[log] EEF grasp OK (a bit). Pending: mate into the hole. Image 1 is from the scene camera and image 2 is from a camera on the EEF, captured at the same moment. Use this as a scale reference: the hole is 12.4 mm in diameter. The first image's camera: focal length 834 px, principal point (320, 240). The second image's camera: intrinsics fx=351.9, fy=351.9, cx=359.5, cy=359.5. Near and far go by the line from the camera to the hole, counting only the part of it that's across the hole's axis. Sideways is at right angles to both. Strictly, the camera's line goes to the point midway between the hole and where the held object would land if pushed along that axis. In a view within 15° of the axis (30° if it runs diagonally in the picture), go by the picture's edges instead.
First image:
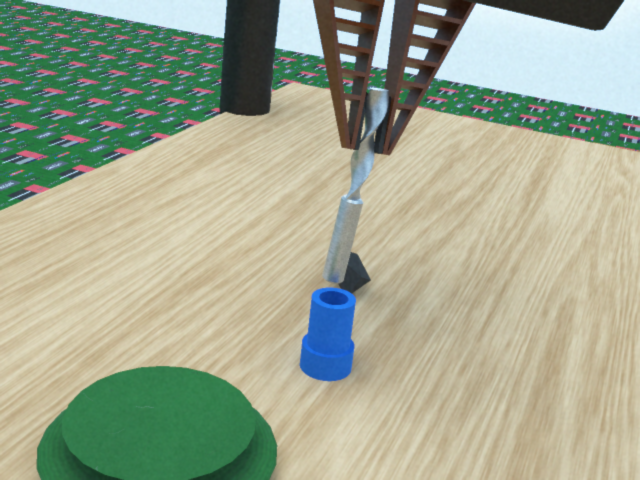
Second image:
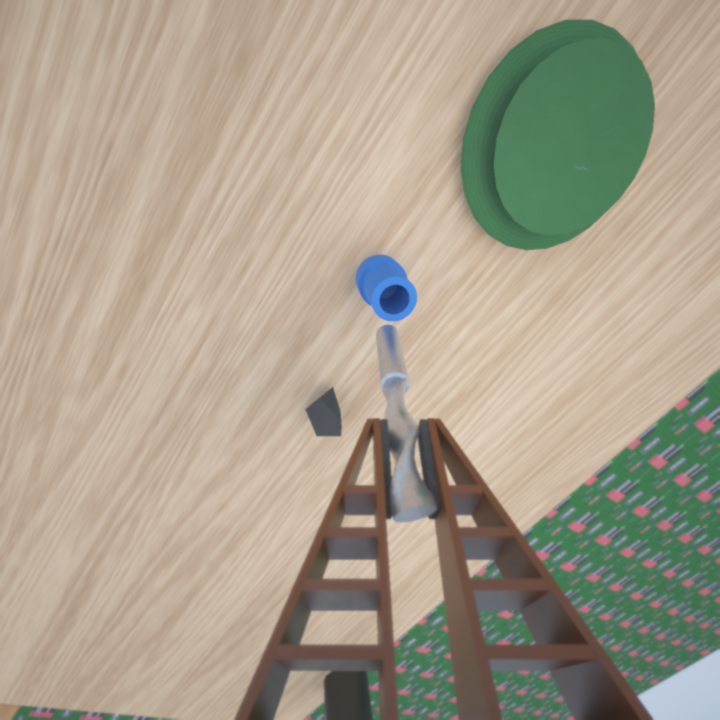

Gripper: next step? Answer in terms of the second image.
Swing the bit's back end 8° right, pivoting on its leading end. Move the bit 10 mm right and 11 mm toward the camera. Then guide it straight in.
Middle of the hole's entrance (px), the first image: (333, 298)
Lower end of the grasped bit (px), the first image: (332, 279)
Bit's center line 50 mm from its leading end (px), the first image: (359, 170)
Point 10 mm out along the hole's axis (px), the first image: (336, 276)
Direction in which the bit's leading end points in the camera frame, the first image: [-0.22, 0.92, 0.33]
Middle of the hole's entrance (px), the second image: (394, 299)
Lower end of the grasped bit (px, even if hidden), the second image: (387, 334)
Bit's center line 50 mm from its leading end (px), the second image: (398, 409)
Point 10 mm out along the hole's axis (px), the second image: (400, 308)
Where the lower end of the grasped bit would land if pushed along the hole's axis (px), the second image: (386, 333)
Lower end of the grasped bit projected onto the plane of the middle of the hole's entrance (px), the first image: (331, 282)
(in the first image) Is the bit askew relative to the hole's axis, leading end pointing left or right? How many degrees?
Left, 7°
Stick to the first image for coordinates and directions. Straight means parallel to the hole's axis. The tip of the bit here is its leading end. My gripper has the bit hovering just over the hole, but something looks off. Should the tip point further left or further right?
Further right.
